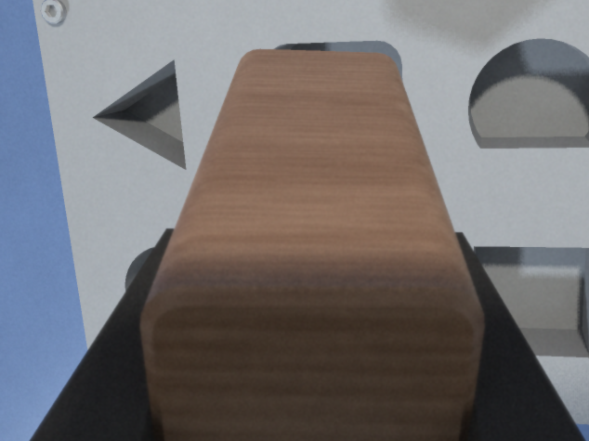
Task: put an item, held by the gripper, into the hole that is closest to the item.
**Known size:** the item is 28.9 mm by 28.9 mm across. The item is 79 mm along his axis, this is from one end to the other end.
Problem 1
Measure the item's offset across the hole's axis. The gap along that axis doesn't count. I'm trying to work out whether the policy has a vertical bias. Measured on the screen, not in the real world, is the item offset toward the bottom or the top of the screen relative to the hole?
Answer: Top

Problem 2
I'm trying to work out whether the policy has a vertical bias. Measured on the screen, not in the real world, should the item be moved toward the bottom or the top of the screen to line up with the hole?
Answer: Bottom

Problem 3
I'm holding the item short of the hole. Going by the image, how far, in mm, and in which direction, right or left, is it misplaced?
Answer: 3.7 mm, right

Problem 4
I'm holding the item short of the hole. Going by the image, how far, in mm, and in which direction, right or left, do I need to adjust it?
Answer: 3.7 mm, left

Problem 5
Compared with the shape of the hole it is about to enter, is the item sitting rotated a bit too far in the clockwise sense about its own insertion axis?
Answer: Yes

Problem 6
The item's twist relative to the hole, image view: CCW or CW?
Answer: CW

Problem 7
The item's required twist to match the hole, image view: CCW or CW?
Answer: CCW

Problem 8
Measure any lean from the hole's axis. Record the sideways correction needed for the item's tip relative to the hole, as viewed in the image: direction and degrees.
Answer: Right, 13°

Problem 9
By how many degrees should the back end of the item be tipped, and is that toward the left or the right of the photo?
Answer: 13°, toward the left.

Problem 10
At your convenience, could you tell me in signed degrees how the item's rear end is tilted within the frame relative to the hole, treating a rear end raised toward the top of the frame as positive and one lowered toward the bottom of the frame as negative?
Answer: -12°

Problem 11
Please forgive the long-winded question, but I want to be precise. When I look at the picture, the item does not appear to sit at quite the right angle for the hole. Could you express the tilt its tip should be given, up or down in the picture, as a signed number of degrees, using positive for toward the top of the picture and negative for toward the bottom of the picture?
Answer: -12°

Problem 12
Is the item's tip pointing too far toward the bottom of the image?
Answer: No
